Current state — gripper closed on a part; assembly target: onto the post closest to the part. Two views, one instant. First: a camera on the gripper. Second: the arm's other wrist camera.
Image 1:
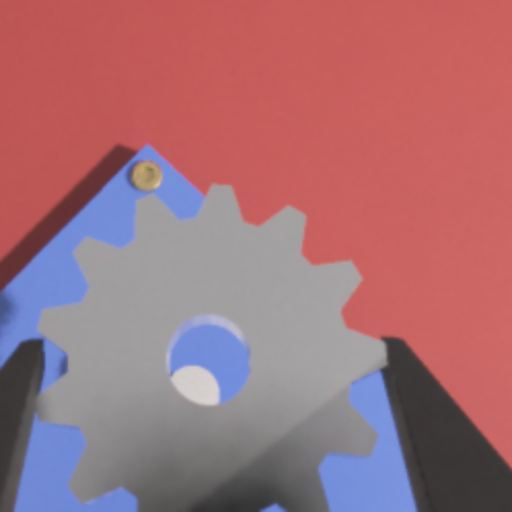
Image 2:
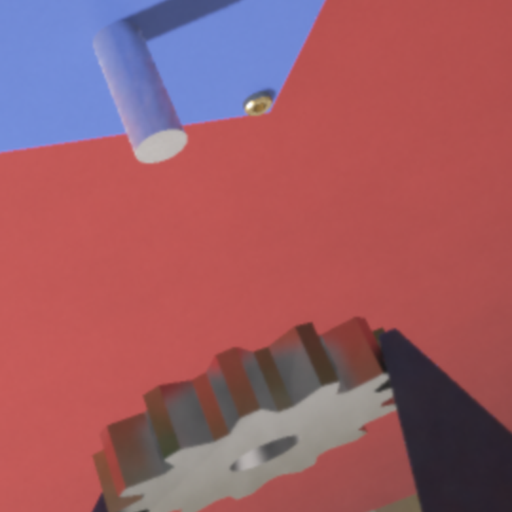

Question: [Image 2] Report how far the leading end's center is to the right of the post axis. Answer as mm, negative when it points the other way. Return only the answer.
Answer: -2.9
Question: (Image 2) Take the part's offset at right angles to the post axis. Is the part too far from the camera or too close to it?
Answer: Too far from the camera, by 0.9 mm.
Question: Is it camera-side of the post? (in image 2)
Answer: No.
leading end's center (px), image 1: [209, 366]
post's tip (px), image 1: [192, 394]
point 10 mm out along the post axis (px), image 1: [191, 389]
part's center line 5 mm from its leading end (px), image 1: [208, 361]
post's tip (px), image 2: [161, 146]
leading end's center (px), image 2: [243, 397]
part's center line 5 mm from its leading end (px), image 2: [256, 430]
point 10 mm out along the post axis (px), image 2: [181, 194]
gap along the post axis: 43.8 mm
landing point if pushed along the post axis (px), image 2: [146, 155]
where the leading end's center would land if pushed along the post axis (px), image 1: [210, 394]
